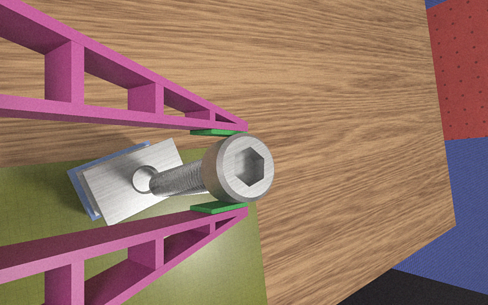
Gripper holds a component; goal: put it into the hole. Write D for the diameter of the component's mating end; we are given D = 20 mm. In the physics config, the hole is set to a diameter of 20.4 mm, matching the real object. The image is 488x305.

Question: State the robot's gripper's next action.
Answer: Tilt the component's rear end 5° down in the image, pivoting on its leading end. Move the component 3.3 mm up in the image and 6.6 mm closer to the camera. Then slide it straight in.
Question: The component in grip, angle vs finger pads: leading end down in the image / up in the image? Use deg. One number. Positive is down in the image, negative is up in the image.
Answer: 9
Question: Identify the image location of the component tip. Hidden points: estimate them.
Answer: (160, 184)
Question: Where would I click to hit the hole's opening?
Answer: (145, 179)
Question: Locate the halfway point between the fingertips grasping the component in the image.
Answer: (236, 168)
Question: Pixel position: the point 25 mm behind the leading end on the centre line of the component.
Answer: (171, 182)
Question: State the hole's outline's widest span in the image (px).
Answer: 25
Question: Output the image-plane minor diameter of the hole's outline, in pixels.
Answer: 24
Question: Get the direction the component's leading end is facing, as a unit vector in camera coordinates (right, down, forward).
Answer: [-0.54, 0.16, 0.82]
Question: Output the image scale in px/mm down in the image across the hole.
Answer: 1.2
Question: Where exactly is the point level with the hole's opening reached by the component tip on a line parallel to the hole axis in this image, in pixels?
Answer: (153, 184)
